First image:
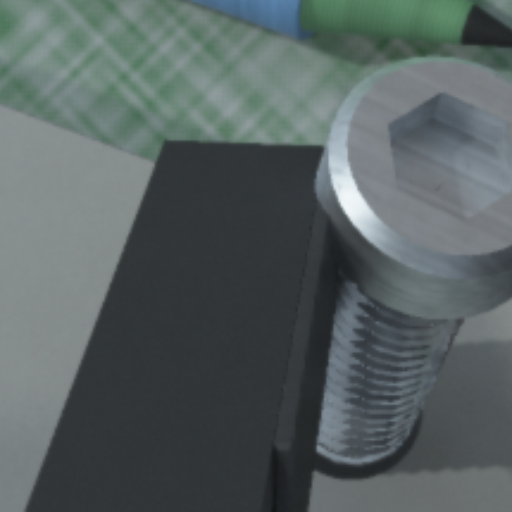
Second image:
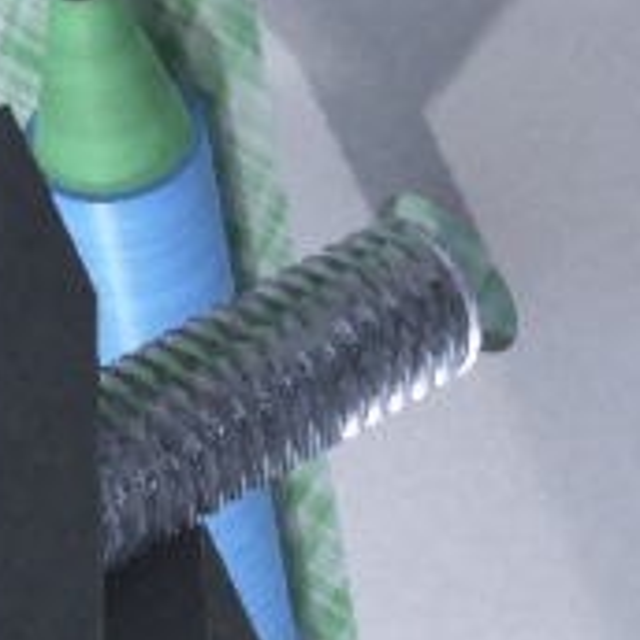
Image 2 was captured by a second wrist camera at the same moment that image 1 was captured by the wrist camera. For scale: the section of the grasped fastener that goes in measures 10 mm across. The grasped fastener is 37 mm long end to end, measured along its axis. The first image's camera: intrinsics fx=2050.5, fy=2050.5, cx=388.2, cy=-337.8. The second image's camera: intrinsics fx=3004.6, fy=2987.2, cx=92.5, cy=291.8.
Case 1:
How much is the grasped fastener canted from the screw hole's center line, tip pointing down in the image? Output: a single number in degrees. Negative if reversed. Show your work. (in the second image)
Tip at [425, 294]
20 mm back along its center line: [138, 450]
If it were straight, that would be at [159, 509]
The difference has a component of 58.2 px up in the image
At about 19.08 px/mm, that's 58.2 / 19.08 = 3.1 mm
Its rear end leans asin(3.1 / 20) = 9° that way, so its tip points down in the image
Answer: +9

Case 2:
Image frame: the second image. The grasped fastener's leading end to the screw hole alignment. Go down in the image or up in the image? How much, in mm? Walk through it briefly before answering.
Tip at [425, 294], screw hole at [446, 274]
Gap along the axis ≈ 1.9 mm
Pushed straight in, it lands at [449, 275]
Its miss has a component of 2.8 px down in the image
Scale that way ≈ 18.08 px/mm
Offset = 2.8 / 18.08 = 0.2 mm
Answer: 0.2 mm up

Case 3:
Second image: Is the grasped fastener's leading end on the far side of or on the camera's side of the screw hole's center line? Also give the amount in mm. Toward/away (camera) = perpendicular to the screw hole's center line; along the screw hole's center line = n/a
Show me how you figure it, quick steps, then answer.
The second image: tip at [425, 294], screw hole at [446, 274]
The first image: tip at [351, 402], screw hole at [352, 410]
Let g be the gap along the axis, d the offset away from the second image's camera, and s the offset downward in the second image
s ≈ 0.2 mm
In the second image it looks 1.6 mm out along the axis: 0.89 g + 0.45 d = 1.6
In the first image it looks 0.5 mm out along the axis: 0.41 g + 0.79 d - 0.46 s = 0.5
Solving: g = 1.9 mm, d = -0.2 mm
Answer: 0.2 mm to the camera's side

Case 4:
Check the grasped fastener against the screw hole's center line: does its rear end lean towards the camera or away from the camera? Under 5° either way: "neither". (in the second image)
towards

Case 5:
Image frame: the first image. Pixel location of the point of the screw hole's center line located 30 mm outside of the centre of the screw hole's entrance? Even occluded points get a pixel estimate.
[344, 212]

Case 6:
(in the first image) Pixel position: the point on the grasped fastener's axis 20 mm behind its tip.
[401, 280]

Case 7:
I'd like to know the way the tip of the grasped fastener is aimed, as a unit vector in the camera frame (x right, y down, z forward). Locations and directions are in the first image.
[-0.18, 0.67, 0.71]

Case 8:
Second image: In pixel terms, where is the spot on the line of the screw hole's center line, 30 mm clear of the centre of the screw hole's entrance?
[41, 600]

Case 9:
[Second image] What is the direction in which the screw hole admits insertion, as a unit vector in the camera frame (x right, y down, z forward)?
[0.74, -0.57, 0.36]

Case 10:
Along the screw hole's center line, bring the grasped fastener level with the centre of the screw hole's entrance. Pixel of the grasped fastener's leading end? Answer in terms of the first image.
[351, 413]
